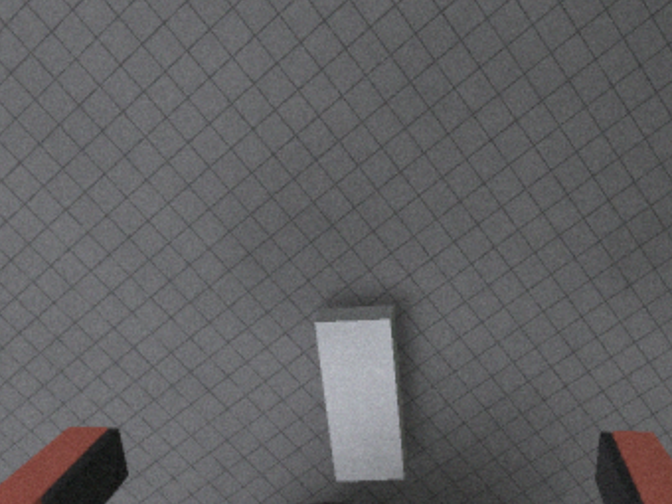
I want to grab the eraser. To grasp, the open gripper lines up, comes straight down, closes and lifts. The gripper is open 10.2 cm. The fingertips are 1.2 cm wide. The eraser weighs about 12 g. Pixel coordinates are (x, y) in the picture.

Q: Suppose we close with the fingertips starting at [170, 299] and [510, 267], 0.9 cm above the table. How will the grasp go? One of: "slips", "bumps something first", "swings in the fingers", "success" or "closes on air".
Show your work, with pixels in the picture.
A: Way in: clear.
Between the pads: nothing. They close 0.4 cm to the side of it.
Answer: closes on air
